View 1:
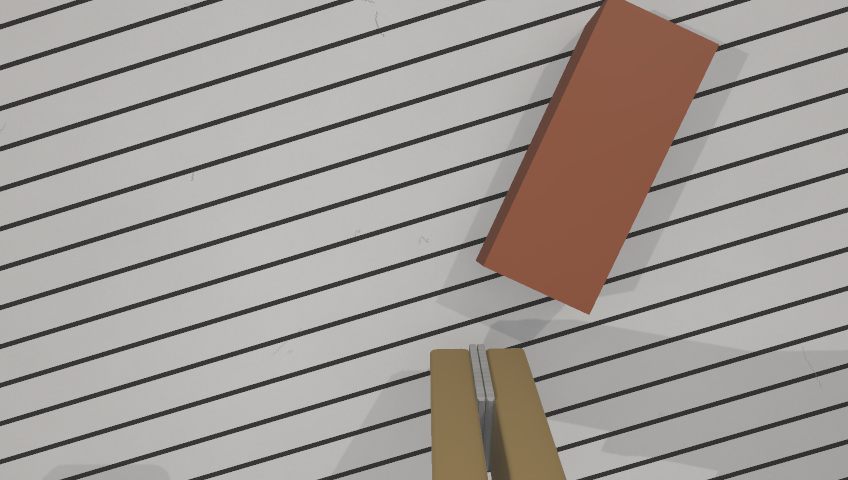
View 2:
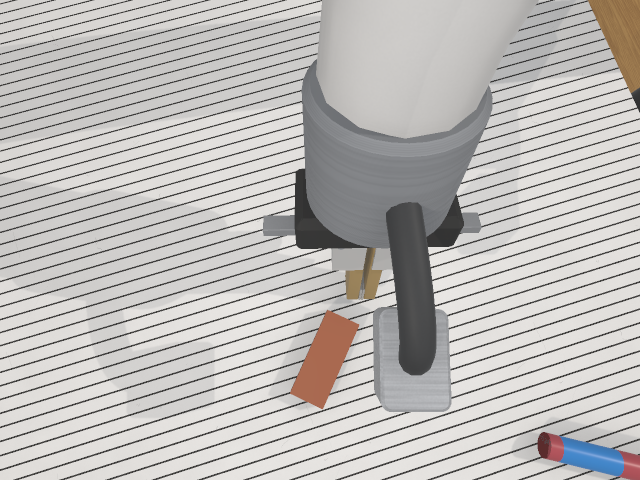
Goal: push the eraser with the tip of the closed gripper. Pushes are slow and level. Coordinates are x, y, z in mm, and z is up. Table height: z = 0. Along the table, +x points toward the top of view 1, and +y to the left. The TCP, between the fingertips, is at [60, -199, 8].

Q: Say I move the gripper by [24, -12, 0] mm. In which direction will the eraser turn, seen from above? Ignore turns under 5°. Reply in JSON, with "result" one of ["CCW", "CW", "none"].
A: {"result": "none"}
